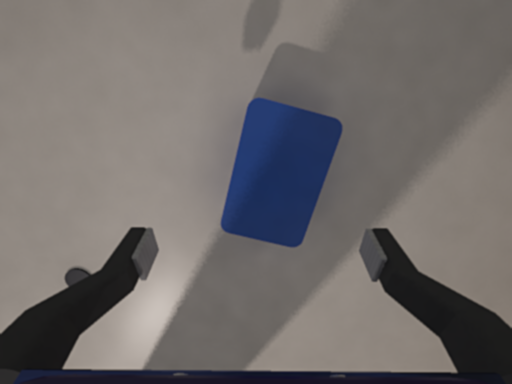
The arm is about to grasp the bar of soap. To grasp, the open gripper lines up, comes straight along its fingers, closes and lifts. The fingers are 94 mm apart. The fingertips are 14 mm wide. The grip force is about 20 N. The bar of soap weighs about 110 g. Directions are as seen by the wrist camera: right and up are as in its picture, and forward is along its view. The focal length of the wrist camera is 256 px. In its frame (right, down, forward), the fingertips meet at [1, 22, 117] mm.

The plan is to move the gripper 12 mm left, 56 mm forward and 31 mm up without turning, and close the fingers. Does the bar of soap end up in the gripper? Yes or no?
No
